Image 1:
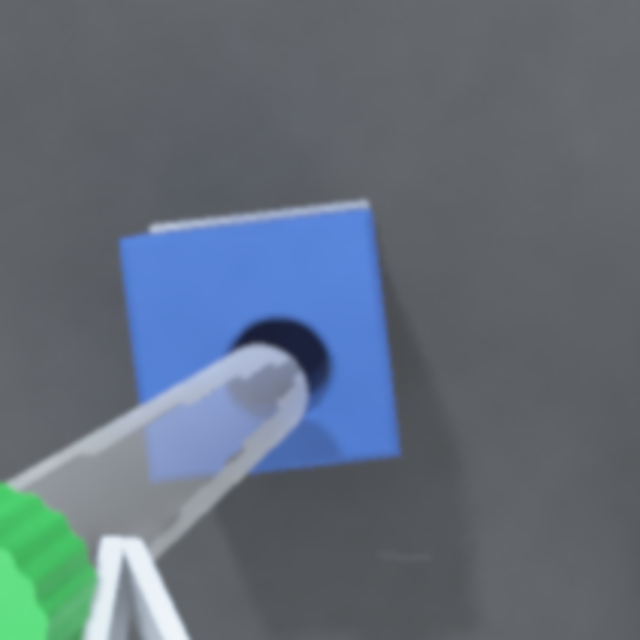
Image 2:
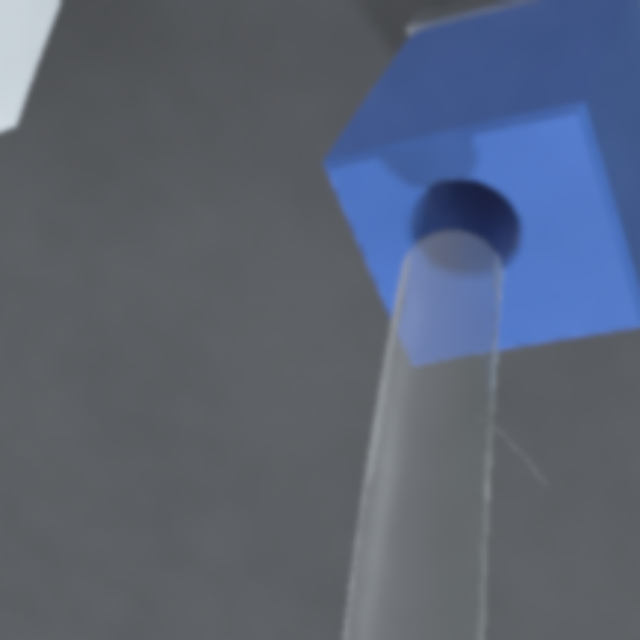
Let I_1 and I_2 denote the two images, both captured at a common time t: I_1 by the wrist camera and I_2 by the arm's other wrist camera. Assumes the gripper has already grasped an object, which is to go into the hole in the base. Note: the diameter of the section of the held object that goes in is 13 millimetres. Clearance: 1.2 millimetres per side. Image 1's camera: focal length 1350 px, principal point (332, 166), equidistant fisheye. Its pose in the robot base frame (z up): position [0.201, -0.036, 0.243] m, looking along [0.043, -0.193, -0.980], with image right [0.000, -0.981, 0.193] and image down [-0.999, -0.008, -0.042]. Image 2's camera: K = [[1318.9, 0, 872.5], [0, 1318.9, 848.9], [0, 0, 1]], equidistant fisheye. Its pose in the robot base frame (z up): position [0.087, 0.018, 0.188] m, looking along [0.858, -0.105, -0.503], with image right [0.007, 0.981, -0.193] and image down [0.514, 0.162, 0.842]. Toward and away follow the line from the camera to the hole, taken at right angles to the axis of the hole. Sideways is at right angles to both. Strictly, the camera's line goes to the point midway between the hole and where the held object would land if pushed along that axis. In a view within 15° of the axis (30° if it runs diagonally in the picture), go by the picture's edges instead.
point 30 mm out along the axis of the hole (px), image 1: (271, 402)
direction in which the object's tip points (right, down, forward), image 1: [0.17, -0.01, 0.98]
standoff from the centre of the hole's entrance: 12.7 mm
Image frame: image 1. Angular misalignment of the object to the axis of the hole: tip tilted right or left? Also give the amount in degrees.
right, 11 degrees
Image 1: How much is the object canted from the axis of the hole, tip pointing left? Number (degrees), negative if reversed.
-11
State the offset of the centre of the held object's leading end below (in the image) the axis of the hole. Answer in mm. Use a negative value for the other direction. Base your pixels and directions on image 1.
1.2
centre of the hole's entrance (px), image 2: (463, 229)
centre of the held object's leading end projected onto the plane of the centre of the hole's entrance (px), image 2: (475, 220)
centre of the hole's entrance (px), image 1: (278, 370)
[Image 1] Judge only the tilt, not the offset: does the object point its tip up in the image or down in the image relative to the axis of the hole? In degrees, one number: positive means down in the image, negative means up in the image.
-2
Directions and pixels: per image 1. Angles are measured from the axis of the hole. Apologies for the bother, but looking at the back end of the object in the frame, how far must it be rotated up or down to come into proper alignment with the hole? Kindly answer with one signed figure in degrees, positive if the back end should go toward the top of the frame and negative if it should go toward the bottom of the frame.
+2°
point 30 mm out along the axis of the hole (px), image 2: (405, 360)
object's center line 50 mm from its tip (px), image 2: (423, 523)
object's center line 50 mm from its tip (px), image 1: (150, 475)
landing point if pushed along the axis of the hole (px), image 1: (265, 379)
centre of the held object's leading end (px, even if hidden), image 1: (261, 391)
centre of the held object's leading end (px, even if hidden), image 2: (452, 271)
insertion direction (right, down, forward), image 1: [-0.01, 0.02, 1.00]
